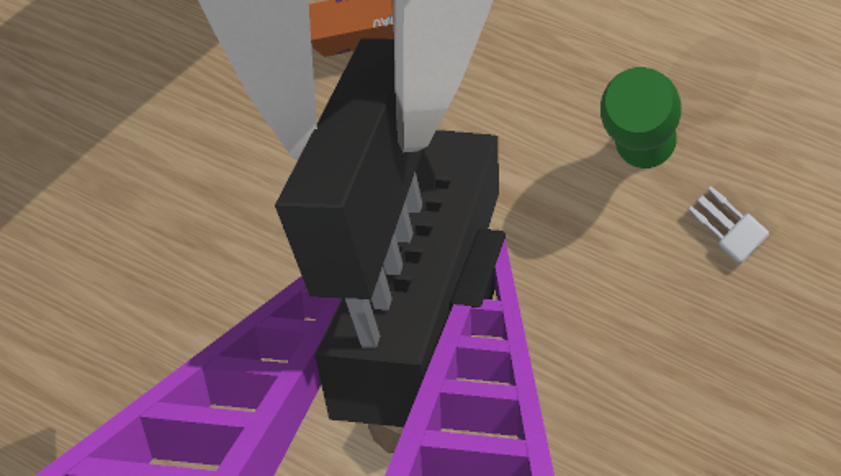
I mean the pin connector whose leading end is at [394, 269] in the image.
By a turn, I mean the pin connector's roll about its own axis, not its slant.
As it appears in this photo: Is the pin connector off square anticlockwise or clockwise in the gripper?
clockwise
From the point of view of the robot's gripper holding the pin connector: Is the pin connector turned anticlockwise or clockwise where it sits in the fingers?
clockwise
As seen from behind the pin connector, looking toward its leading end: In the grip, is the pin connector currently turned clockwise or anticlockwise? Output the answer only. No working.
clockwise
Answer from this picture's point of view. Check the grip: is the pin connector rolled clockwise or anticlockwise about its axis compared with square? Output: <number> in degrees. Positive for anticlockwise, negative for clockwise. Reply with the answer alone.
-27
